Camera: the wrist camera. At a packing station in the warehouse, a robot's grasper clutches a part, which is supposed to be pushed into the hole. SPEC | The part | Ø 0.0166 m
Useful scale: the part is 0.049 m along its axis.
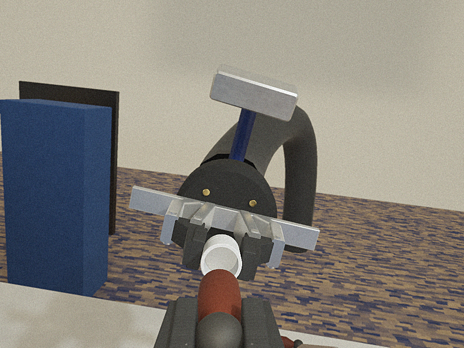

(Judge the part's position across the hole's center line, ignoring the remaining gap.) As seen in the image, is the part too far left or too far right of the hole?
Too far left
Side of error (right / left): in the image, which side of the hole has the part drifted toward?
Left
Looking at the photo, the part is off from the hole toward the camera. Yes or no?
No
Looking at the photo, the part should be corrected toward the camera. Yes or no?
Yes
